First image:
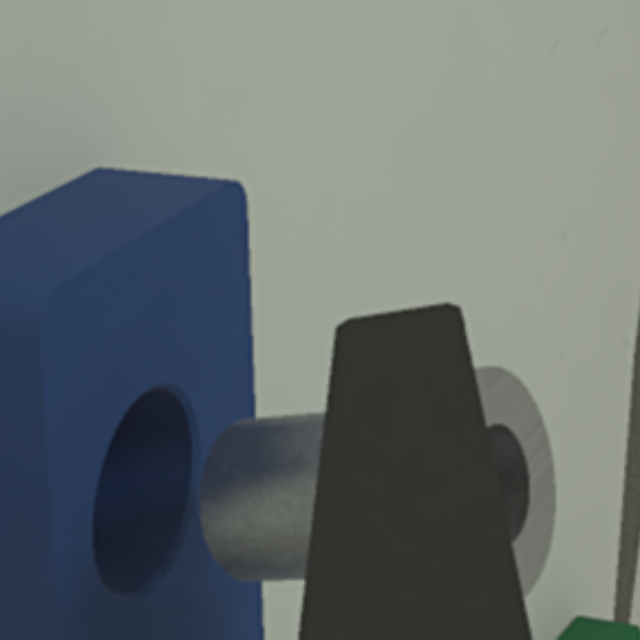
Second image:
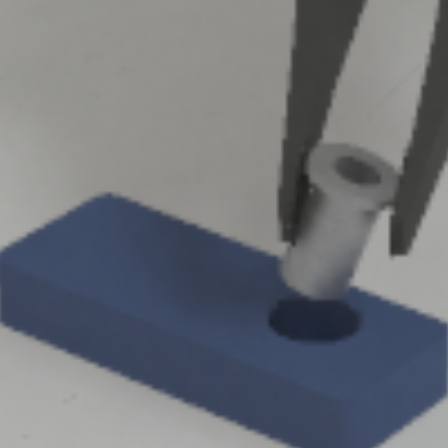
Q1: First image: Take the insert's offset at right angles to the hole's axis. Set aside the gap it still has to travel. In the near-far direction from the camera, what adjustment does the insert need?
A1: Move it nearer the camera.

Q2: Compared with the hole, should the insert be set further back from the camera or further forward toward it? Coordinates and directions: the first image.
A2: Further forward

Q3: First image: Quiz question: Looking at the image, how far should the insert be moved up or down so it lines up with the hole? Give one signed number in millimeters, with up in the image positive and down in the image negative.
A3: -0.6 mm

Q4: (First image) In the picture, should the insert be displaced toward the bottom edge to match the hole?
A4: Yes

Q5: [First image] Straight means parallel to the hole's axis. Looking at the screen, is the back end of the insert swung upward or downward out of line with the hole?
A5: upward

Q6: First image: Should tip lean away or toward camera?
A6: toward
